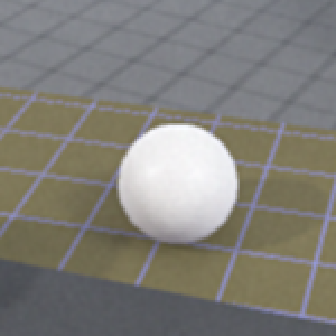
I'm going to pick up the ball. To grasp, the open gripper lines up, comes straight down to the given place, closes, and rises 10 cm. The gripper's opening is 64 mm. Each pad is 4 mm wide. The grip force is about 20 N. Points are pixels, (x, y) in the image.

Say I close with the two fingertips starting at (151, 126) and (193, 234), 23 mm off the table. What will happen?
It's held firmly, and lifts cleanly.
